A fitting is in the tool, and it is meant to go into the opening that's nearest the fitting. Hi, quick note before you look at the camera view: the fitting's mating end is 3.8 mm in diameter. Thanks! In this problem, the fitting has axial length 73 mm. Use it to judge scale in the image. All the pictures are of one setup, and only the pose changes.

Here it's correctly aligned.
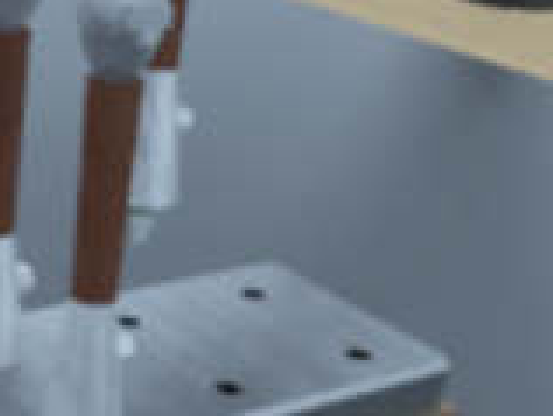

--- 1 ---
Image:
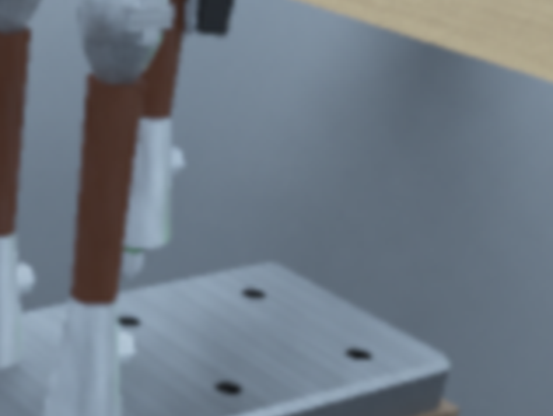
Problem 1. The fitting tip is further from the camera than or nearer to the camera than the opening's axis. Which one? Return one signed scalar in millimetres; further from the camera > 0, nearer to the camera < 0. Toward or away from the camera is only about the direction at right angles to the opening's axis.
3.9
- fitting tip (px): (129, 275)

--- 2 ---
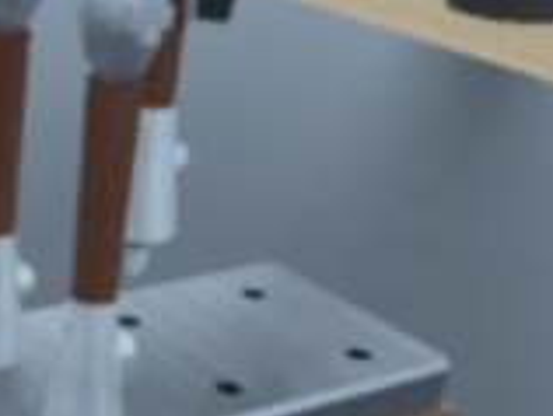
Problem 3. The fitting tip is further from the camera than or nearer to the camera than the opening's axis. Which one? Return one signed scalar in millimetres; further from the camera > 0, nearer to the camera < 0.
-0.1
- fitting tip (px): (133, 273)

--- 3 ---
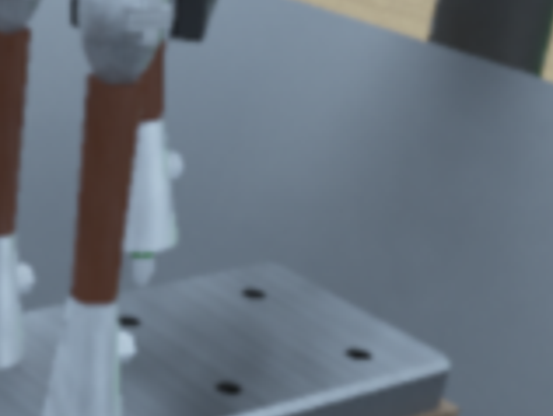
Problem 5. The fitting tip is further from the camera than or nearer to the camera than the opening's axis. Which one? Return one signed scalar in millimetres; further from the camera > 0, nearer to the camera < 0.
5.3
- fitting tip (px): (141, 282)

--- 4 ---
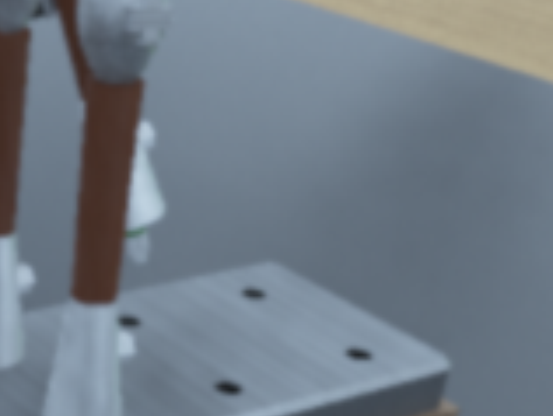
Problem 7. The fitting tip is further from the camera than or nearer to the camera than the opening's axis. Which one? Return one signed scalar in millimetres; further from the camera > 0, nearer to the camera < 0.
0.8
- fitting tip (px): (140, 261)
